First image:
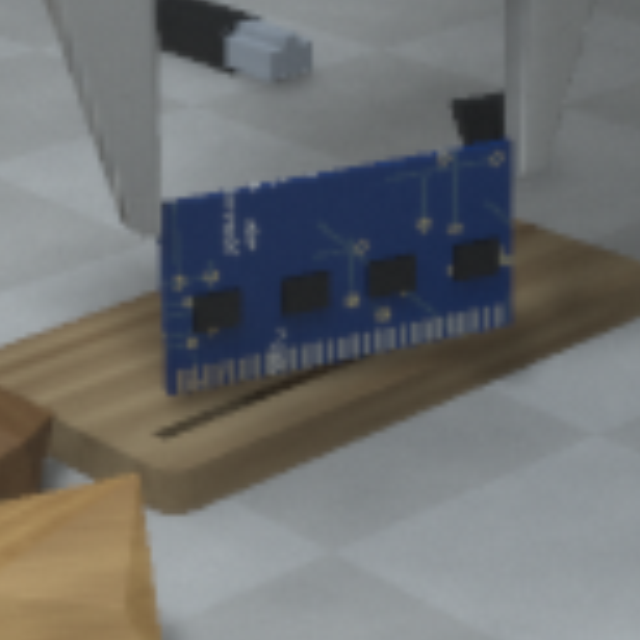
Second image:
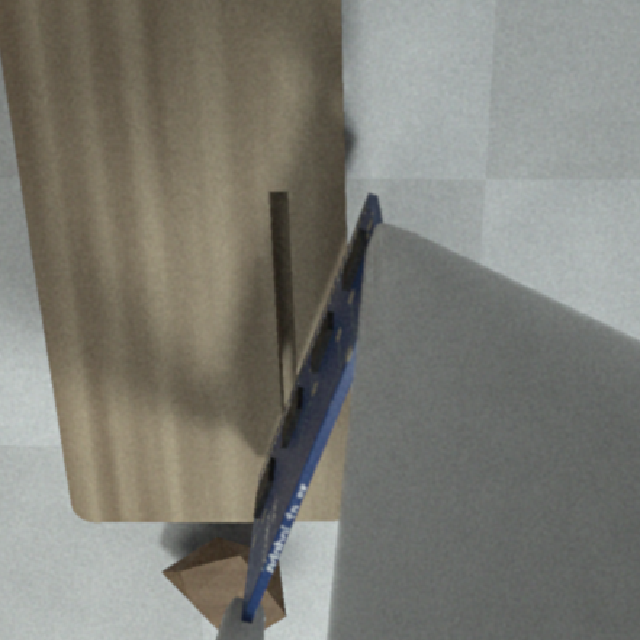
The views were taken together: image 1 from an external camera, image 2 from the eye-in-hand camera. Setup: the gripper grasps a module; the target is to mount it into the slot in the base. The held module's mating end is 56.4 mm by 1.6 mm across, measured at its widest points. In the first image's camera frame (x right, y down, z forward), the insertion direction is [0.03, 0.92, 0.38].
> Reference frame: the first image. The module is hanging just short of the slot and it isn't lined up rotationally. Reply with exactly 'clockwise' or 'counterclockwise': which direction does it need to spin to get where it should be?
counterclockwise
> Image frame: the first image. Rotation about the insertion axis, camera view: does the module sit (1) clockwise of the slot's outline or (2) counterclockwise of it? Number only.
1
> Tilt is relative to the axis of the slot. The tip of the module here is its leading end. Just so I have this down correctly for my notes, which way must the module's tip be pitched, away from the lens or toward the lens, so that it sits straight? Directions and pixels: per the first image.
Toward
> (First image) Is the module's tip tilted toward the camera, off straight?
No.
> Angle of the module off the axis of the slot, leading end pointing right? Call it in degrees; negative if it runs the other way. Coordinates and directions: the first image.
0.5
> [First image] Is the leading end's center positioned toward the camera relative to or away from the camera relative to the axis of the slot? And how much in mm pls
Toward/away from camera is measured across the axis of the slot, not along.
toward, 1 mm
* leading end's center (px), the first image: [341, 358]
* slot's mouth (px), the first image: [302, 377]
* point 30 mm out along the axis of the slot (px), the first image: [299, 194]
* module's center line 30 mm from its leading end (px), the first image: [338, 177]
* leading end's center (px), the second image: [314, 343]
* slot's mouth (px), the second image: [286, 350]
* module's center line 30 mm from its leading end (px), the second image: [310, 461]
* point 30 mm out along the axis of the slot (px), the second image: [268, 458]
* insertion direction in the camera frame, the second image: [0.03, -0.29, 0.96]
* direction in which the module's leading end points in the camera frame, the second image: [0.00, -0.33, 0.94]
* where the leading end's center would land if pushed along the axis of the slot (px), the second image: [315, 332]
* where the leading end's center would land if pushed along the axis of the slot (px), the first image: [342, 381]
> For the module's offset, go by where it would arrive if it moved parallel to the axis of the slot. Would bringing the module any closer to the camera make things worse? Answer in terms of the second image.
Yes
